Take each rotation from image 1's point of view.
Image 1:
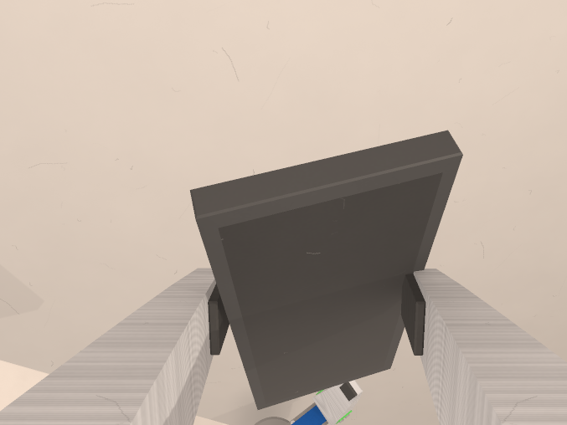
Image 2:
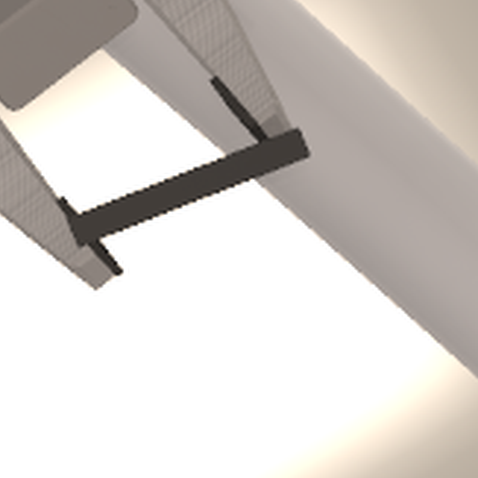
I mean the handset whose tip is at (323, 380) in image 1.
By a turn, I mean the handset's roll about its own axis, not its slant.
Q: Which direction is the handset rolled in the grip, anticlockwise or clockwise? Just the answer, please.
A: anticlockwise

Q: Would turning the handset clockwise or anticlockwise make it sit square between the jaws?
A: clockwise
